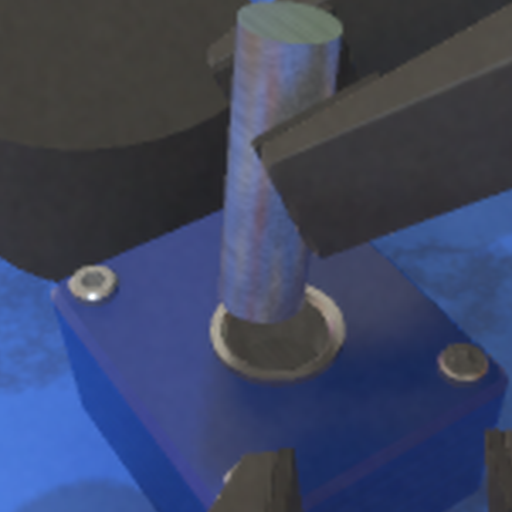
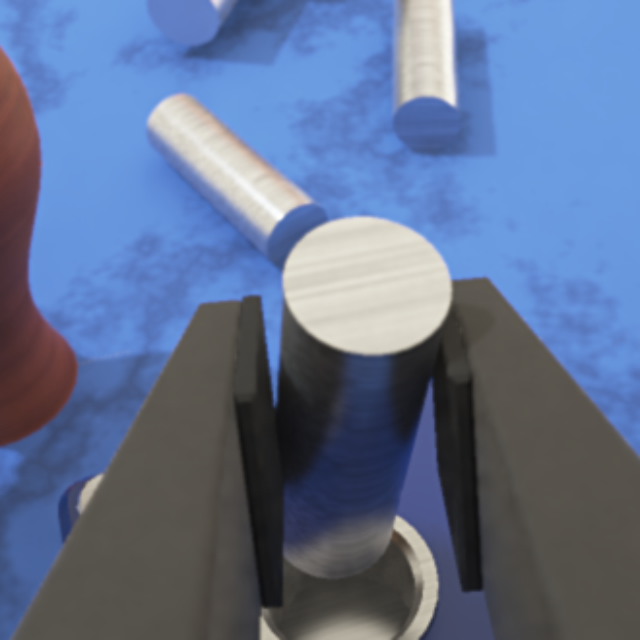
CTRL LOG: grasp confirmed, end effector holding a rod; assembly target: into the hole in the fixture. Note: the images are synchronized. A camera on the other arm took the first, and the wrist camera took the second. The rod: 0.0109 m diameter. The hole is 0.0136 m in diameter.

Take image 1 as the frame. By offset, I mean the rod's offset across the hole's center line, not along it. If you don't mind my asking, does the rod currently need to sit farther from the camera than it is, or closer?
farther
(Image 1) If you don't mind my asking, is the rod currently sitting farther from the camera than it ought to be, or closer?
closer
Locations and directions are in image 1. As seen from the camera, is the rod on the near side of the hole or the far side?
near
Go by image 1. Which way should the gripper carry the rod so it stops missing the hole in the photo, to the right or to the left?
It should carry it to the right.
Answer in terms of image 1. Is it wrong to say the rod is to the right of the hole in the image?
Yes
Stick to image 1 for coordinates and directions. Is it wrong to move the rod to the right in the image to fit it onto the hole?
No
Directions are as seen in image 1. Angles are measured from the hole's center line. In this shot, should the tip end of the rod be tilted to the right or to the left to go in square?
It should be tilted to the right.
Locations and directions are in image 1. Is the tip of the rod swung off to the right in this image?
No.
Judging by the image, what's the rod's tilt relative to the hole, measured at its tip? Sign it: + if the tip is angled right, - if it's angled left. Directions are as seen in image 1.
-6.5°
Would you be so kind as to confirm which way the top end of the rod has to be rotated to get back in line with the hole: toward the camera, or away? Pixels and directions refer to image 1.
Toward
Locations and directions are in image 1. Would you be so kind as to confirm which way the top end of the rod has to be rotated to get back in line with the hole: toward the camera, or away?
Toward
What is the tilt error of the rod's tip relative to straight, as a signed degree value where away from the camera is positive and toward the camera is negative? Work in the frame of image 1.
-10.0°
